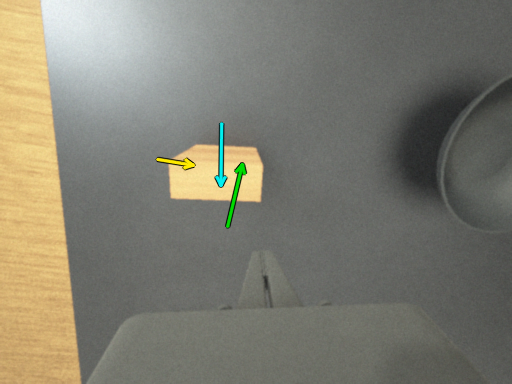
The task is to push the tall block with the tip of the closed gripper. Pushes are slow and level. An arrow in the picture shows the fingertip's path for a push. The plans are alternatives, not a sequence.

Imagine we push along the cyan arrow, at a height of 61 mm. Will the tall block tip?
Yes.

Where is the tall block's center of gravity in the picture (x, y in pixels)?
[222, 167]

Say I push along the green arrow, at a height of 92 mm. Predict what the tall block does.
It starts to tip over.
